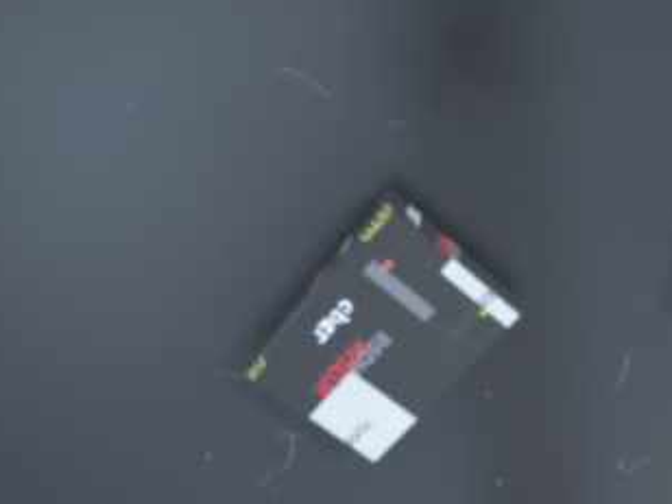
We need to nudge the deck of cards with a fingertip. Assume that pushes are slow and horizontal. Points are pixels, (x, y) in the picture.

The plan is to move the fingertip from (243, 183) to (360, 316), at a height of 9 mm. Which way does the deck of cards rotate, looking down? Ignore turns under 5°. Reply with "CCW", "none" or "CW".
none
